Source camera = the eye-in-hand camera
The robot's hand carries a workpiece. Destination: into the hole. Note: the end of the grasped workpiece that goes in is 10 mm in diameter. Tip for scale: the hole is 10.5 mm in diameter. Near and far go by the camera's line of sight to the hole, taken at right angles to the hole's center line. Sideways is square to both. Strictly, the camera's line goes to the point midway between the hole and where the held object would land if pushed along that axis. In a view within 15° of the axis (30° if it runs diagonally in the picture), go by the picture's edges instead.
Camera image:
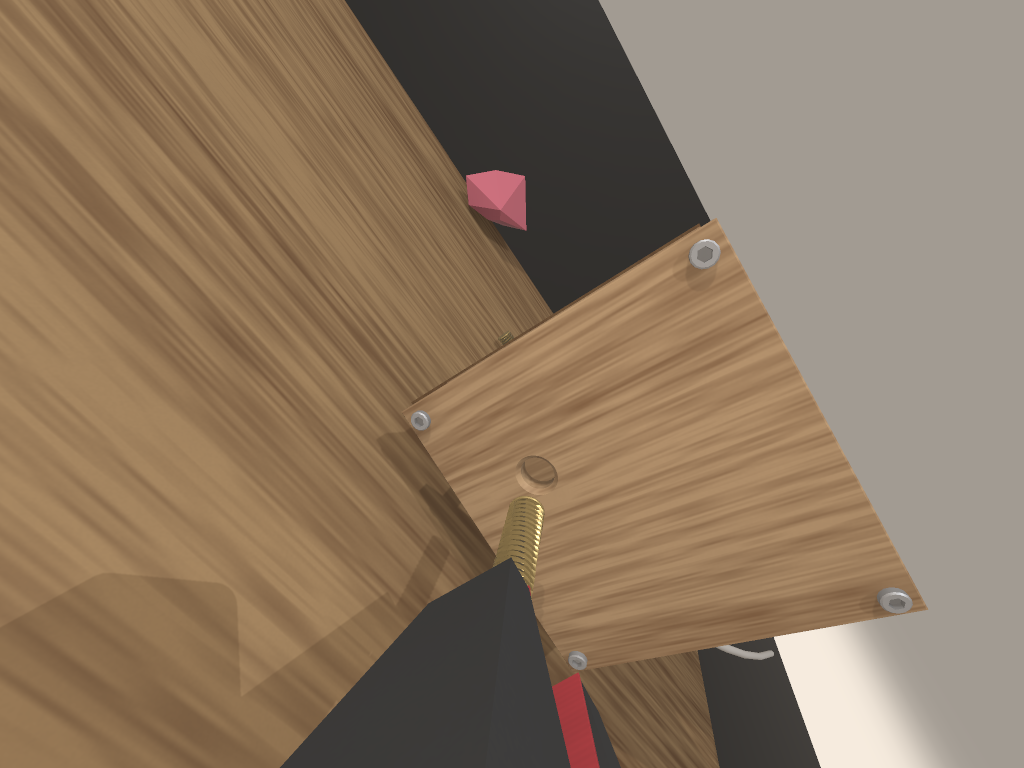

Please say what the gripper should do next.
Tilt the workpiece's tail end 9 degrees left, pivoting on its tip. Shift the workpiece 2 mm left and 3 mm closer to the camera. Then guide it straight in.
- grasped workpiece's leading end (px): (527,509)
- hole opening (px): (536,475)
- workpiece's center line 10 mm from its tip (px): (521,536)
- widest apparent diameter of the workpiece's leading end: 35 px
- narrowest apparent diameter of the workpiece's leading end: 28 px
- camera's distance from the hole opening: 12.4 cm
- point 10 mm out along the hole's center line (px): (527,493)
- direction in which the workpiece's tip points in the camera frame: [0.18, -0.38, 0.91]
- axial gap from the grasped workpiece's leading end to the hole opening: 13 mm
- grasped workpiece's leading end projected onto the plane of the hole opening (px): (538,484)
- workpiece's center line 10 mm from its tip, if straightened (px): (516,532)
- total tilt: 9 degrees
